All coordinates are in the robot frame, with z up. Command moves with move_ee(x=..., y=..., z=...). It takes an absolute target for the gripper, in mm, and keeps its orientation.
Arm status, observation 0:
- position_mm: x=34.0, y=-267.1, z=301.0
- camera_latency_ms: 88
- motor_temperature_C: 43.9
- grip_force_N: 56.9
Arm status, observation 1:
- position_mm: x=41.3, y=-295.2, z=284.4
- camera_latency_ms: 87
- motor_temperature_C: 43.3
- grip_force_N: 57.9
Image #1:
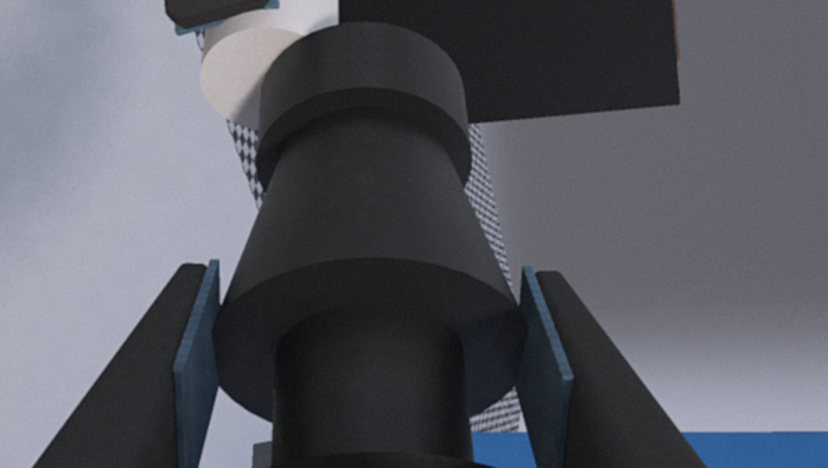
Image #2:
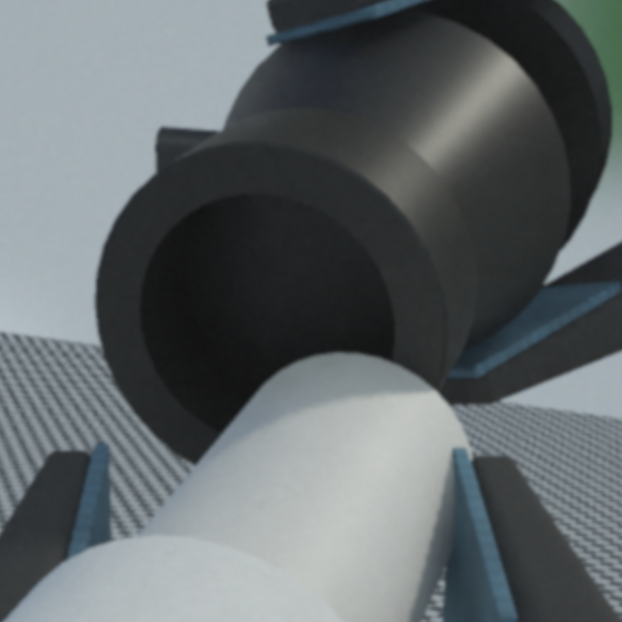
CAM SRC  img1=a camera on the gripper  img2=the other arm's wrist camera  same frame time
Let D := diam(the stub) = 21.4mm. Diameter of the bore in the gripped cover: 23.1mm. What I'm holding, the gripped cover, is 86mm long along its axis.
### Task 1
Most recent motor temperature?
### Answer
43.3 C

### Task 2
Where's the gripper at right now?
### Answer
x=41.3, y=-295.2, z=284.4
